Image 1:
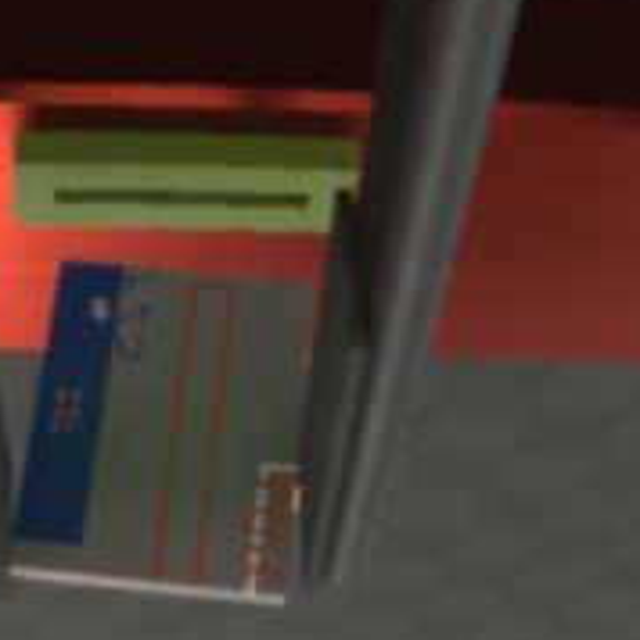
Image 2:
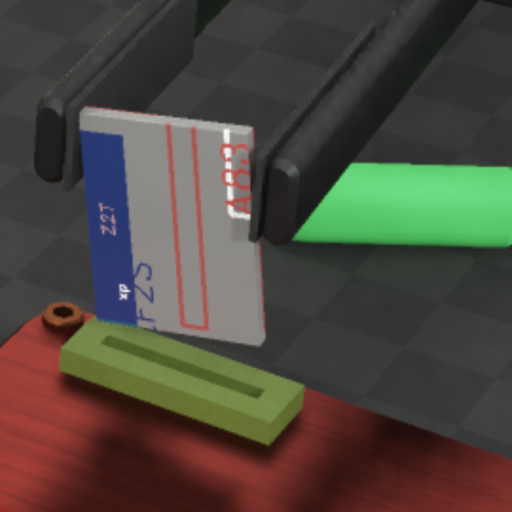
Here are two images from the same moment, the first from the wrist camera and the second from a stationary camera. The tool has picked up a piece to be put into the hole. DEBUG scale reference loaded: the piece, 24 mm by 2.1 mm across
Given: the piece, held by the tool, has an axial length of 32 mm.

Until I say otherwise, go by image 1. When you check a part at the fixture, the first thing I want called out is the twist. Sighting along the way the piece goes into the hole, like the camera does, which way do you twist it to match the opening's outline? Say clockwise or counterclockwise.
clockwise
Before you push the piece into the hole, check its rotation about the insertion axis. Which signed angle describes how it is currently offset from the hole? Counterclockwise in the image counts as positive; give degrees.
+4°
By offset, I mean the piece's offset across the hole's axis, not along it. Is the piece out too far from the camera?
Yes
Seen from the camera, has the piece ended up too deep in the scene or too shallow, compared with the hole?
Too deep
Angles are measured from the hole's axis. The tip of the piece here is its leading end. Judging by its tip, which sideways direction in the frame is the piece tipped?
Right
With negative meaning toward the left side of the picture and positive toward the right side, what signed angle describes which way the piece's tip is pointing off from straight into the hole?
+8°
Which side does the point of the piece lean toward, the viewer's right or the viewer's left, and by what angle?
The viewer's right, 8°
